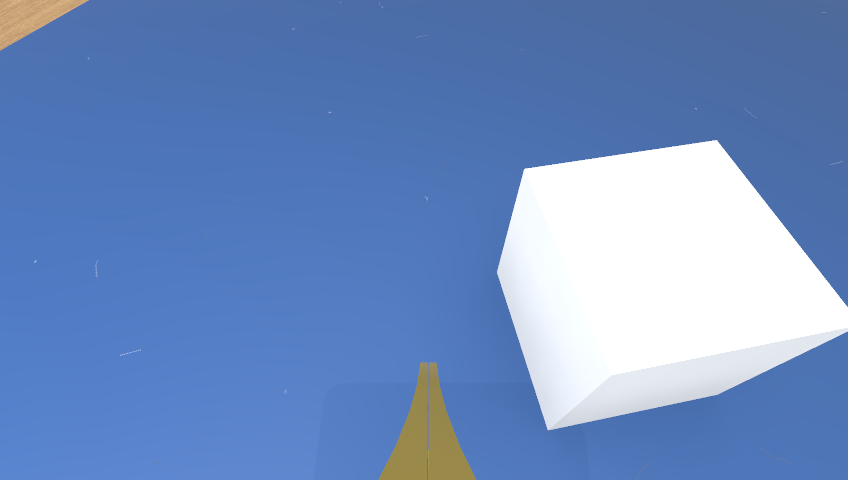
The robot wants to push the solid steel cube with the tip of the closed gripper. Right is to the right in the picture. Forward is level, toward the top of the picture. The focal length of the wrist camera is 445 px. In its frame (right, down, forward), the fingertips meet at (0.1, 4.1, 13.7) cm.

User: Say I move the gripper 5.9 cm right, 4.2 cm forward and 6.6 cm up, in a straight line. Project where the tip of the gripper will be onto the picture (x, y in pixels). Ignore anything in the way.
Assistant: (681, 108)

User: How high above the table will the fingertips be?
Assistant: 7.7 cm

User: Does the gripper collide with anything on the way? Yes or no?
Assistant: Yes

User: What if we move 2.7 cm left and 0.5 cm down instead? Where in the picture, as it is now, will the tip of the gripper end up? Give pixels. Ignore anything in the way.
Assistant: (341, 378)

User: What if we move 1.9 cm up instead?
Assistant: (428, 351)
